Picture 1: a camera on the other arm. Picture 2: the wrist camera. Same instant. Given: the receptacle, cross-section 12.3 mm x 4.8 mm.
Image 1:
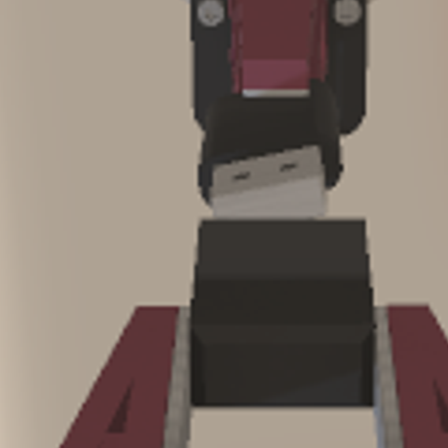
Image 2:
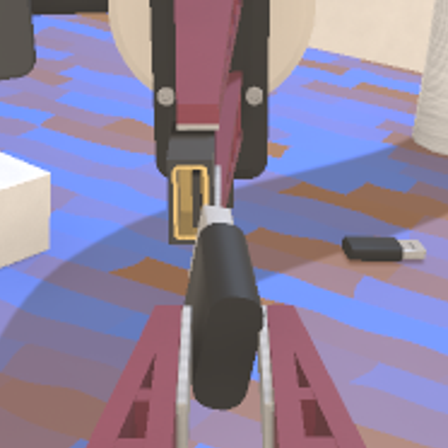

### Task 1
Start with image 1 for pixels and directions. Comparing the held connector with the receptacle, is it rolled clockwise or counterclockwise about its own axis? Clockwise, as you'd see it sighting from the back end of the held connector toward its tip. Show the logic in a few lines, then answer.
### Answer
Across its tip, its midline runs from (214, 218) to (323, 195)
Matched to the receptacle, that would run from (212, 207) to (325, 207)
So it's rolled about 12° clockwise
So: Clockwise

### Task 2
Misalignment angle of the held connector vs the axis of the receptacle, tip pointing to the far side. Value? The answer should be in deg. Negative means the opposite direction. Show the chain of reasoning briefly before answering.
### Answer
Tip at (268, 207)
30 mm back along its center line: (270, 130)
If it were straight, that would be at (270, 111)
The difference has a component of 19.2 px to the far side
At about 7.78 px/mm, that's 19.2 / 7.78 = 2.5 mm
Its back end leans asin(2.5 / 30) = 5° that way, so its tip points to the near side
So: -5

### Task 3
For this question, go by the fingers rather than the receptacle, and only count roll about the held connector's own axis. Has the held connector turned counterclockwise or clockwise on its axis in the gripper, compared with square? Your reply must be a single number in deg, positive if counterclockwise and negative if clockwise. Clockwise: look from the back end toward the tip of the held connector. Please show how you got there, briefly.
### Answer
Across its tip, its midline runs from (214, 218) to (323, 195)
Square in the fingers, that would run from (212, 207) to (325, 207)
So it's rolled about 12° clockwise
So: -12

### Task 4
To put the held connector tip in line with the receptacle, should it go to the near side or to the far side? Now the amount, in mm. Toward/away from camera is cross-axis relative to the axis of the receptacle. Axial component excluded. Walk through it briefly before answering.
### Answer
Image 1: tip at (268, 207), receptacle at (282, 255)
Image 2: tip at (209, 241), receptacle at (190, 203)
Let g be the gap along the axis, d the offset away from image 1's camera, and s the offset to the right in image 1
s ≈ -1.4 mm
In image 1 it looks 5.1 mm out along the axis: 0.41 g - 0.91 d - 0.01 s = 5.1
In image 2 it looks 3.5 mm across the axis (right is positive): 0.99 d + 0.12 s = 3.5
Solving: g = 20.6 mm, d = 3.7 mm
So: Near side, 3.7 mm
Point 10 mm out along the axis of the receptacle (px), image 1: (281, 214)
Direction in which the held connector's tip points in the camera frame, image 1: [-0.02, 0.40, -0.92]
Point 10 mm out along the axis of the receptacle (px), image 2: (188, 224)
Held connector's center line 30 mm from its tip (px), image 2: (223, 328)
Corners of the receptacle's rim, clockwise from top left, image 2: (176, 169), (204, 169), (205, 236), (177, 236)
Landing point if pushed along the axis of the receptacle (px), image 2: (211, 195)
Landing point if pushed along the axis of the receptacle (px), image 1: (267, 290)
